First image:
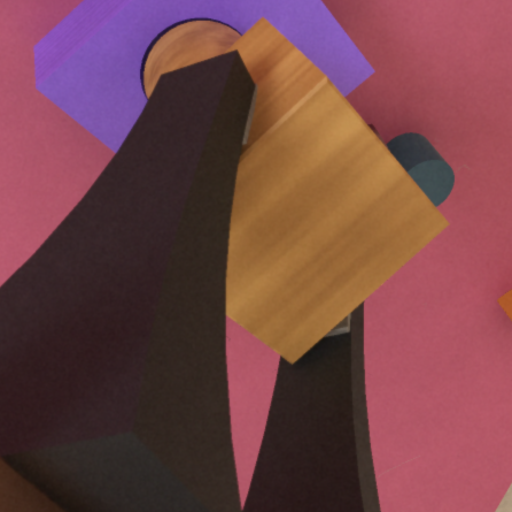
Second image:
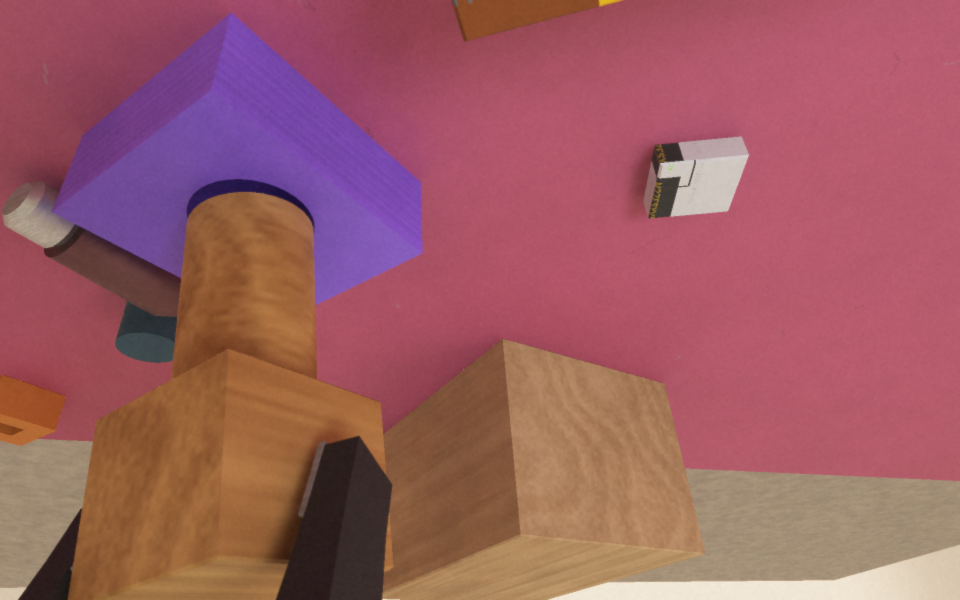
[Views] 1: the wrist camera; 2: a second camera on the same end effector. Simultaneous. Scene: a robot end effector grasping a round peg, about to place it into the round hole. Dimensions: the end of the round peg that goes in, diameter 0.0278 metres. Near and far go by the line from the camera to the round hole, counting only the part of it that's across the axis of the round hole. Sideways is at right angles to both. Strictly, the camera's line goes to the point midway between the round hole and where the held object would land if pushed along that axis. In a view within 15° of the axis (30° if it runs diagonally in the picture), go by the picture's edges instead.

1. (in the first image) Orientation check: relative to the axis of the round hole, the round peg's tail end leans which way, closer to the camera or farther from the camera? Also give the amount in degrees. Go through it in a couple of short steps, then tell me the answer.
Tip at (202, 78)
50 mm back along its center line: (260, 165)
If it were straight, that would be at (251, 188)
The difference has a component of 16.2 px closer to the camera
At about 4.36 px/mm, that's 16.2 / 4.36 = 3.7 mm
Its tail end leans asin(3.7 / 50) = 4° that way, so its tip points farther from the camera
So: 4° closer
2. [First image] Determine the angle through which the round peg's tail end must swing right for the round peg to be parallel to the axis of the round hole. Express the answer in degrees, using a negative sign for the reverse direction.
-4
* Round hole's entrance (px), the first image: (200, 75)
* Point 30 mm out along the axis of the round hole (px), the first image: (225, 133)
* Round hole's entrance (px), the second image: (252, 222)
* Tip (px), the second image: (252, 231)
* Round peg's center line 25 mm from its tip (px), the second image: (248, 325)
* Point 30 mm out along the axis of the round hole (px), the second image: (233, 332)
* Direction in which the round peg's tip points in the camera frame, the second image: [-0.15, -0.85, 0.51]
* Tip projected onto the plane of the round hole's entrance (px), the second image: (253, 222)
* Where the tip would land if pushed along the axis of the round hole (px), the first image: (200, 73)
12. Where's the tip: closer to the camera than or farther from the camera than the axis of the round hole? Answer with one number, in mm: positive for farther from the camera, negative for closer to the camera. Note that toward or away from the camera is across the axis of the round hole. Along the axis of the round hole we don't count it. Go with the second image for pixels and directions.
0.0
